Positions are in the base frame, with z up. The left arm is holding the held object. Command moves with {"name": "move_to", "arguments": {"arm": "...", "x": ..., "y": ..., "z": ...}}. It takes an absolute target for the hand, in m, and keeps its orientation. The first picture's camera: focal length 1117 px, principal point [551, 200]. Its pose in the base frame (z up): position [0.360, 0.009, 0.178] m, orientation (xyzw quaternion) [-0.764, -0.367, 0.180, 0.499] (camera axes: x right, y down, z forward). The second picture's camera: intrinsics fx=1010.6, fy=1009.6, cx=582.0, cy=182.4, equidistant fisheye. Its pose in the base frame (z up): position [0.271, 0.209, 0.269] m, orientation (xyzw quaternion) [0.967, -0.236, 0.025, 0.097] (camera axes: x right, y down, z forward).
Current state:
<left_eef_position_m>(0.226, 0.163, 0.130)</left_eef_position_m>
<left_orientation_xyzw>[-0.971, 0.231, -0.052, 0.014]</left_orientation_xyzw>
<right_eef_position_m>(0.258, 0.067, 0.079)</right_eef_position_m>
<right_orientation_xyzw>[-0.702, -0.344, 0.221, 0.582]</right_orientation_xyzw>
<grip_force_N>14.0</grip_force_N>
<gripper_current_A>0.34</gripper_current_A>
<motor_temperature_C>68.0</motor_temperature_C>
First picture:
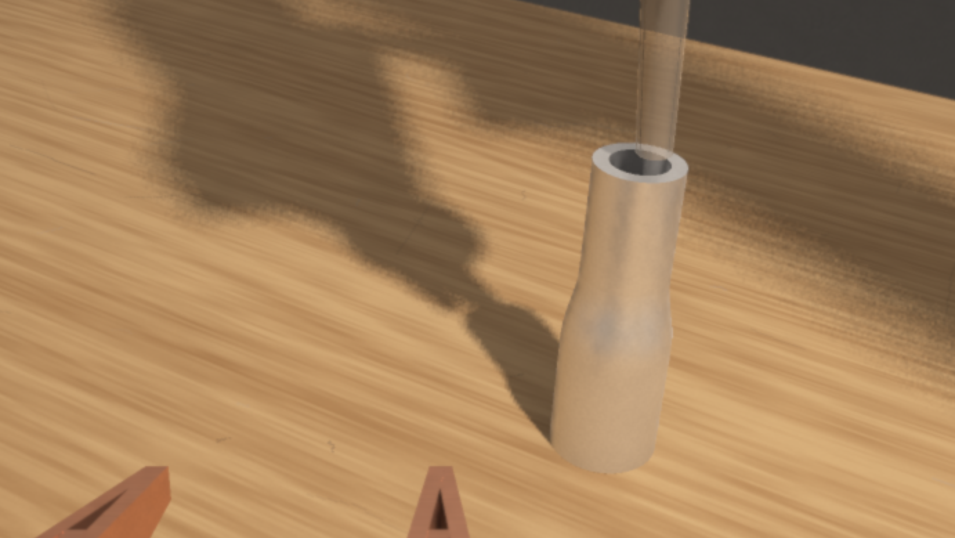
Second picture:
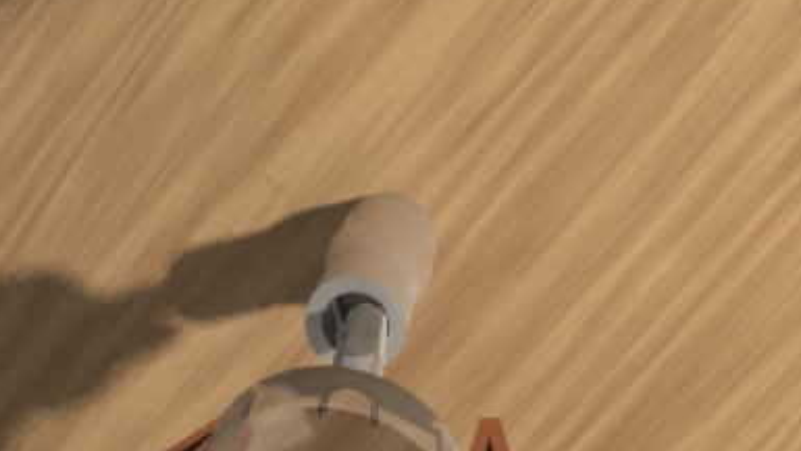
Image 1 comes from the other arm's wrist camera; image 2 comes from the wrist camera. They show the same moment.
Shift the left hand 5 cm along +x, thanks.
{"name": "move_to", "arguments": {"arm": "left", "x": 0.276, "y": 0.163, "z": 0.130}}
